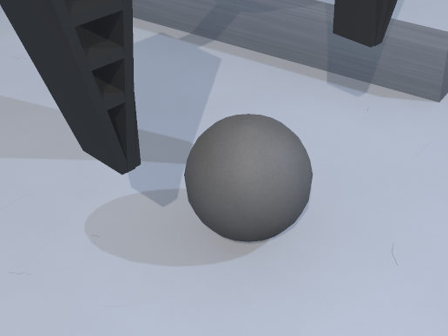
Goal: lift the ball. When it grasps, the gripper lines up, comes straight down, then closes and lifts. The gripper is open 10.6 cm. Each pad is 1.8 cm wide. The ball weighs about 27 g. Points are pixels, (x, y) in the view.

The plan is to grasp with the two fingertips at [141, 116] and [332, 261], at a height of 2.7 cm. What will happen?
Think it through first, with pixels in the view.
Way in: clear.
The fingers overlap it by 1.7 cm from their tips.
Width at the pads: 4.2 cm
Once gripped, the pads press on it about 15° from head-on.
Weight: about 27 g
Center of mass: [248, 177], 1.1 cm horizontally from the middle of where it's gripped
The pads can hold that.
Answer: It's held firmly, and lifts cleanly.
